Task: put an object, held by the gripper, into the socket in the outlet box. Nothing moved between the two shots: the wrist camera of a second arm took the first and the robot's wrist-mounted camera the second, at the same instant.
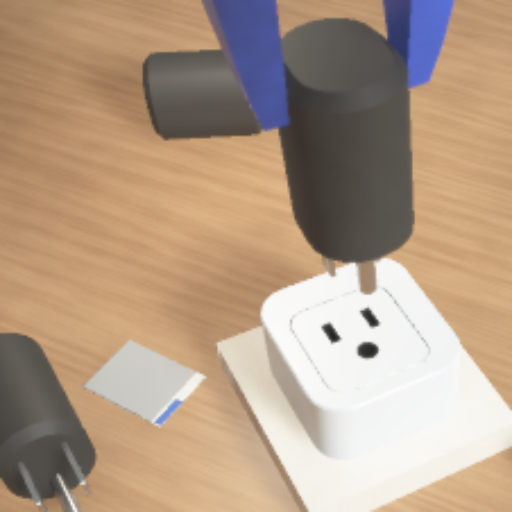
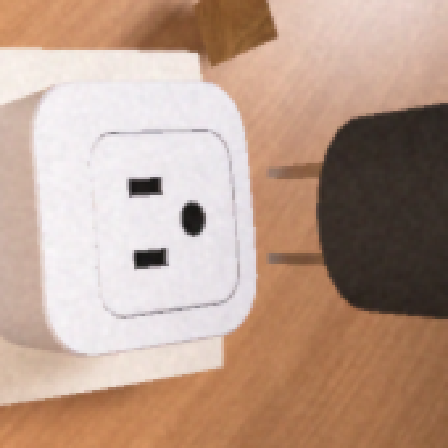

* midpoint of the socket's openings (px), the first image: (358, 336)
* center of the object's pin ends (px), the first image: (359, 275)
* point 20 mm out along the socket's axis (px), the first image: (355, 286)
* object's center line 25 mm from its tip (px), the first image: (350, 196)
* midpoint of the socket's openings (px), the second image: (169, 220)
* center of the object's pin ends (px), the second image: (301, 216)
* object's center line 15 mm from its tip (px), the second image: (368, 214)
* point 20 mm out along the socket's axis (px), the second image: (241, 215)
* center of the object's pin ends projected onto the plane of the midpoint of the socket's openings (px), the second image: (191, 224)
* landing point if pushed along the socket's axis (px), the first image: (363, 350)

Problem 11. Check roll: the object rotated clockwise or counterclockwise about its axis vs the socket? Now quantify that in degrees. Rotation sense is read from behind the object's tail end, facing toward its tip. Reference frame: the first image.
4 deg clockwise

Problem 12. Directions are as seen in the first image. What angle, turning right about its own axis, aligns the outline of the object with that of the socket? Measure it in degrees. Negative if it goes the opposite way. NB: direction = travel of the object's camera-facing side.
4

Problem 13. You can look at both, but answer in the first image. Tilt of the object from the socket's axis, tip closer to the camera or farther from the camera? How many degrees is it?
1 deg closer

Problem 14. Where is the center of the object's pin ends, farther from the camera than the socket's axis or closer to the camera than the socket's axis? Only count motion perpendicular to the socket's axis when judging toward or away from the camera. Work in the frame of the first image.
closer

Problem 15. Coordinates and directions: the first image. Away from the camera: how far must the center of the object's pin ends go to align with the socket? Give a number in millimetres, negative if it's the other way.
5

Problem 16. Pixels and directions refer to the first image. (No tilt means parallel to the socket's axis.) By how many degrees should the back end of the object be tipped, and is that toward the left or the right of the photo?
2°, toward the right.

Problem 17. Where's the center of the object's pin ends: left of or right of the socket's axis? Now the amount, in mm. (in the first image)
1 mm right

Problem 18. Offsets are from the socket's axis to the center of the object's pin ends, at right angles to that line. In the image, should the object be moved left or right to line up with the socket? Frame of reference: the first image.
Left
